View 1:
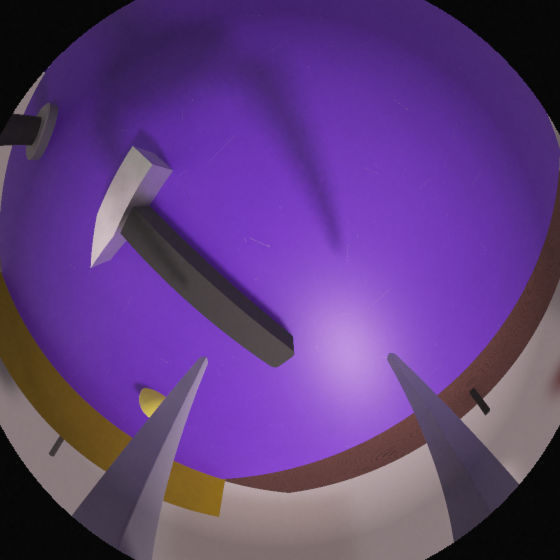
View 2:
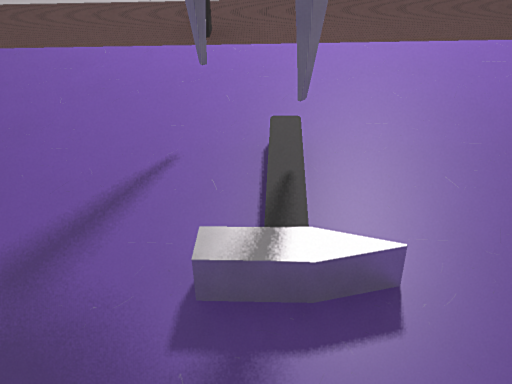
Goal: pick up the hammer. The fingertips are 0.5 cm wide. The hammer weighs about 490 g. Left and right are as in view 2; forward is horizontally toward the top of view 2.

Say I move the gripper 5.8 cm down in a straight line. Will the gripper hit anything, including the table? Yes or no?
Yes
